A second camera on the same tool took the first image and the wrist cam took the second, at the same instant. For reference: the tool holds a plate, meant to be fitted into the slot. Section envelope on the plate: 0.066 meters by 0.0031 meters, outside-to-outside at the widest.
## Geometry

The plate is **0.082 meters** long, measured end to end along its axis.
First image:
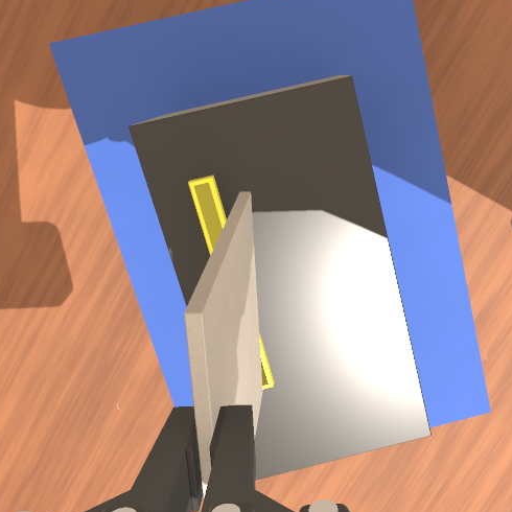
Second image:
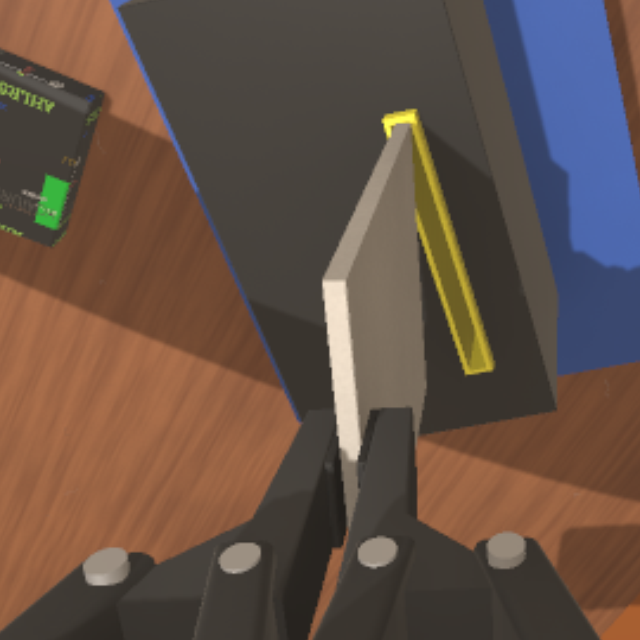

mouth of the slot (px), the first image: [232, 289]
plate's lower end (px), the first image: [252, 297]
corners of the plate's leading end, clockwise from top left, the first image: [239, 191], [250, 191], [262, 391], [253, 391]
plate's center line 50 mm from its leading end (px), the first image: [229, 382]
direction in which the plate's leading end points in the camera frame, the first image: [-0.08, -0.38, 0.92]
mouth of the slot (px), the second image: [441, 255]
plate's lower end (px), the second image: [412, 262]
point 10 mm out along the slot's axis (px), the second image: [436, 276]
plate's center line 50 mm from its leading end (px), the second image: [382, 374]
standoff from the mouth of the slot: 5 mm
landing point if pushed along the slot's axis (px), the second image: [415, 251]
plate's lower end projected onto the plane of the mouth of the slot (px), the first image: [253, 292]
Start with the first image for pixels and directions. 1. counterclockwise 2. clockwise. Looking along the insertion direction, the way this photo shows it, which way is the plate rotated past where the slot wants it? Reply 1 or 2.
2
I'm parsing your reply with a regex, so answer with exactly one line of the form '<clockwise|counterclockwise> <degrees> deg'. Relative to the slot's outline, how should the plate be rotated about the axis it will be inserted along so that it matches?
counterclockwise 13 deg
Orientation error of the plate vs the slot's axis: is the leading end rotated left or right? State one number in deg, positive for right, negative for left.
1
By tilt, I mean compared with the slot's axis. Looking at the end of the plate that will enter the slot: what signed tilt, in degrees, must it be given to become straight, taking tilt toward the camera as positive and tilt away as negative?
-6°
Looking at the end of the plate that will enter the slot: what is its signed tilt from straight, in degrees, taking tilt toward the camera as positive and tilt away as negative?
6°
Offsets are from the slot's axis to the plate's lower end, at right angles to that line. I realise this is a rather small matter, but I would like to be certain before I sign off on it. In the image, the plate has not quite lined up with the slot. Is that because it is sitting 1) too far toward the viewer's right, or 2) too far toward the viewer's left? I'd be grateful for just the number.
1
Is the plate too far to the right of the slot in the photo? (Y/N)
Y
